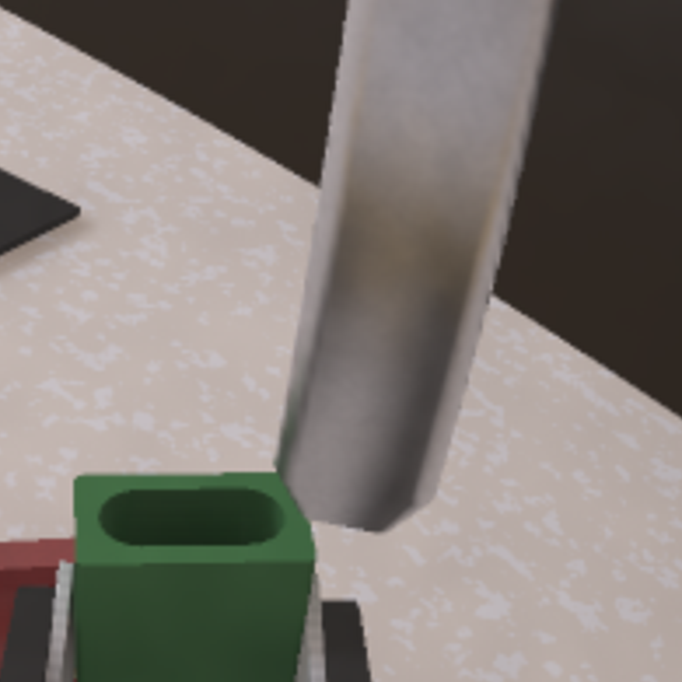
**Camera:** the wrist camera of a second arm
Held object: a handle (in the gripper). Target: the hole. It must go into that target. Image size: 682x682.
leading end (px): (346, 516)
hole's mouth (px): (192, 516)
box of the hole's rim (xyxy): [99, 488, 285, 546]
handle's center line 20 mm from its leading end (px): (396, 294)
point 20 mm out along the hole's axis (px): (206, 306)
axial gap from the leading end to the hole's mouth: 4.3 mm
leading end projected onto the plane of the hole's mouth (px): (339, 556)
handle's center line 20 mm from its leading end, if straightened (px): (381, 293)
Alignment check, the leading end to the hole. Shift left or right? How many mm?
11.9 mm left
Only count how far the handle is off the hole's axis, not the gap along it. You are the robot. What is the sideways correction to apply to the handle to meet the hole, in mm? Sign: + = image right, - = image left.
-11.9 mm
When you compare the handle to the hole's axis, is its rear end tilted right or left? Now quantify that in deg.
3° right
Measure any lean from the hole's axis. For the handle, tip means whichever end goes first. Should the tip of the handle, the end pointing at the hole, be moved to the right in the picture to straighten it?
Yes
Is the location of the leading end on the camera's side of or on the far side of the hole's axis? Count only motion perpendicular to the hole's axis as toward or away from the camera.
camera's side
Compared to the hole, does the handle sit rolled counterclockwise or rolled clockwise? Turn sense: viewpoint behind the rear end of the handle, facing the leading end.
clockwise
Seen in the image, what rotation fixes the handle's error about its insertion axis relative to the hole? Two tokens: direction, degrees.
anticlockwise 15
